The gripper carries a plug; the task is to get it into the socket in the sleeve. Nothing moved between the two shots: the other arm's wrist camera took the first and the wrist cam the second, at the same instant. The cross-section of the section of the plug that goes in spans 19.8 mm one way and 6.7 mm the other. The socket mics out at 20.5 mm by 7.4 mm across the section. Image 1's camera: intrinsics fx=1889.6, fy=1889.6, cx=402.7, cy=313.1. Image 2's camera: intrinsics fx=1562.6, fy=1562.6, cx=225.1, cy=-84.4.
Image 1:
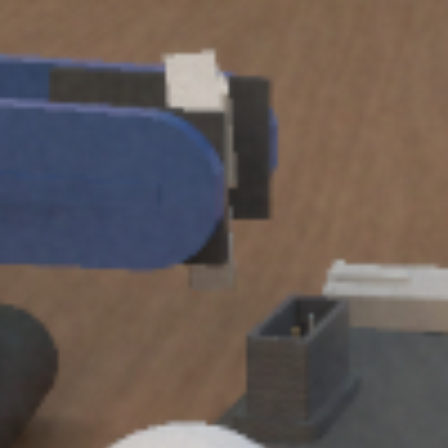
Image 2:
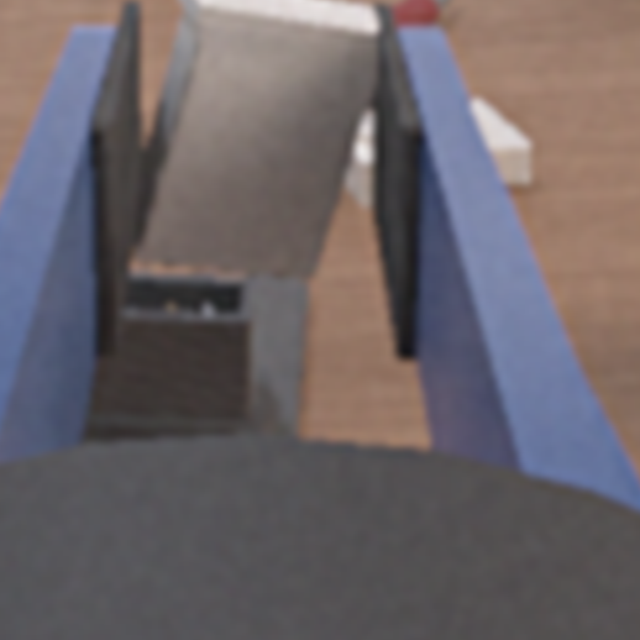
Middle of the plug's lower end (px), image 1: (209, 256)
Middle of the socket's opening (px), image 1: (299, 317)
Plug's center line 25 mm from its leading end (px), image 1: (195, 104)
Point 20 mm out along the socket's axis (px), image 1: (299, 189)
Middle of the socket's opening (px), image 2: (152, 295)
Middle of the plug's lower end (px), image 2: (218, 256)
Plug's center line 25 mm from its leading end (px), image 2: (284, 34)
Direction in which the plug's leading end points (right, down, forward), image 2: [-0.26, 0.93, 0.25]
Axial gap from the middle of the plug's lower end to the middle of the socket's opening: 10.8 mm
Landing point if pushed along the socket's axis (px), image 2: (218, 351)
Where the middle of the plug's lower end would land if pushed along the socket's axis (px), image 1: (209, 326)

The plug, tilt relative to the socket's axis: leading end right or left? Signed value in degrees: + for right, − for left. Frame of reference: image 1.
+4

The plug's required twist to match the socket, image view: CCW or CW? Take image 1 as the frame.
CW

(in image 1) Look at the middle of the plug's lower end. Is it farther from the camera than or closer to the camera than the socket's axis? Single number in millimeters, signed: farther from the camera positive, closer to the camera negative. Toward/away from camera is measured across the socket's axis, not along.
-4.6

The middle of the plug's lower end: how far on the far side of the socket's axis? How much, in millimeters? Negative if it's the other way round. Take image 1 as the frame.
-4.6

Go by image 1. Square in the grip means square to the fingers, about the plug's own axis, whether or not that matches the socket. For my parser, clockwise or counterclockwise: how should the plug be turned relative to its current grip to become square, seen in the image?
clockwise

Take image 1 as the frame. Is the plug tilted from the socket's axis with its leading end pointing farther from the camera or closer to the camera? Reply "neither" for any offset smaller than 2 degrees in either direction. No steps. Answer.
Farther

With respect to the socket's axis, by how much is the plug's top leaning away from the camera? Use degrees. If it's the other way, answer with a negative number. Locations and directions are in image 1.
-15

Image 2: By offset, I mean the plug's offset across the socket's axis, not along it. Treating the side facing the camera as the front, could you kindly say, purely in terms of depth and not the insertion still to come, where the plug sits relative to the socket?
In front of it

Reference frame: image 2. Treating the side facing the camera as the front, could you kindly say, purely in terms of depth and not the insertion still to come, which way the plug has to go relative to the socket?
Toward the back
